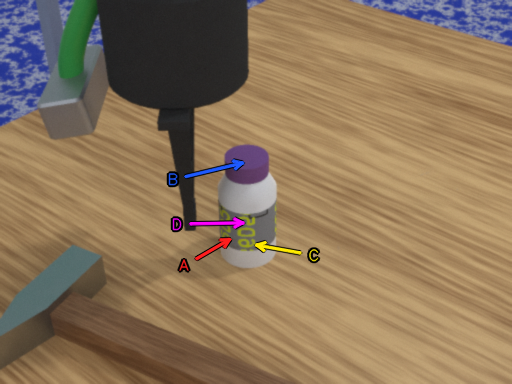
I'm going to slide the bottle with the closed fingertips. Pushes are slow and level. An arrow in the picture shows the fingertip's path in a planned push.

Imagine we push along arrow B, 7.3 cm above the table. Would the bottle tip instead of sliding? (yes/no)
yes
